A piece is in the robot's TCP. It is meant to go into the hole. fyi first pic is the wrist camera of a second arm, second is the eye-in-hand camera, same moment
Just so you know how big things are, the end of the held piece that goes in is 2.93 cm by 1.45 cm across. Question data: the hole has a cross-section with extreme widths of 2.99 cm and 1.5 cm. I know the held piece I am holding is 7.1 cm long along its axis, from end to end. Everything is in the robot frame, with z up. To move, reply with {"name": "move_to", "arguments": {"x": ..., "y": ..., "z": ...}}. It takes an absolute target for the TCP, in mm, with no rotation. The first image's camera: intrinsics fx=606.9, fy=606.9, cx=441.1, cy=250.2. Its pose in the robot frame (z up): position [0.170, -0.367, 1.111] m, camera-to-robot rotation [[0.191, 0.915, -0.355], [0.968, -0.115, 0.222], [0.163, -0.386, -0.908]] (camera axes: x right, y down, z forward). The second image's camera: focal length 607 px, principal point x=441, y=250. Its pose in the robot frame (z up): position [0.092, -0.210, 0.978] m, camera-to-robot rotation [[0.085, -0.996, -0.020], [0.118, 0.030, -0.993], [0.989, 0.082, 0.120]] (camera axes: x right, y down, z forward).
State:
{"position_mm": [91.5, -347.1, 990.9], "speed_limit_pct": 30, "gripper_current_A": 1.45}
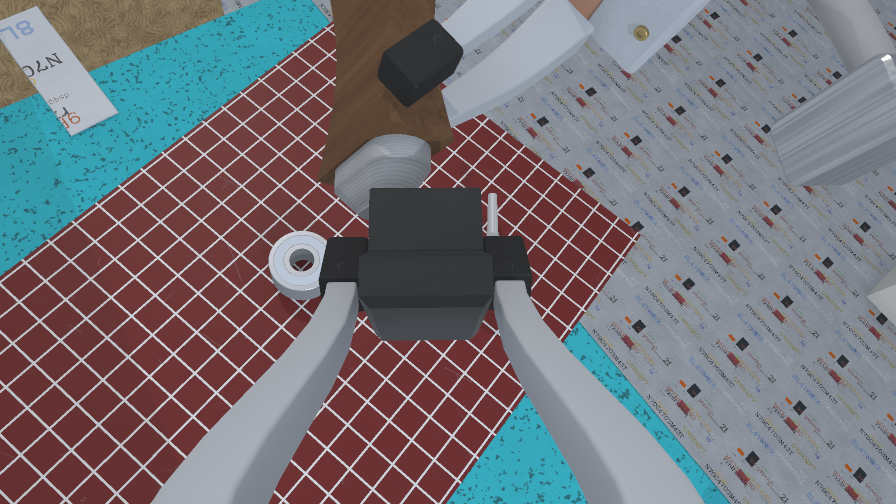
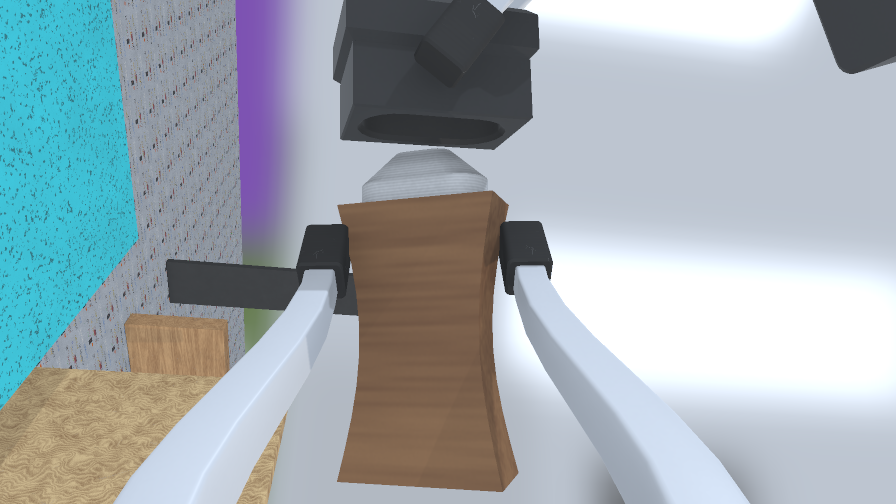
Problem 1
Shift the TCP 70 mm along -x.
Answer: {"name": "move_to", "arguments": {"x": 21.5, "y": -347.1, "z": 990.9}}
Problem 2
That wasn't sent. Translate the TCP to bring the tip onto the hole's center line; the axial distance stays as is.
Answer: {"name": "move_to", "arguments": {"x": 93.2, "y": -337.2, "z": 991.8}}
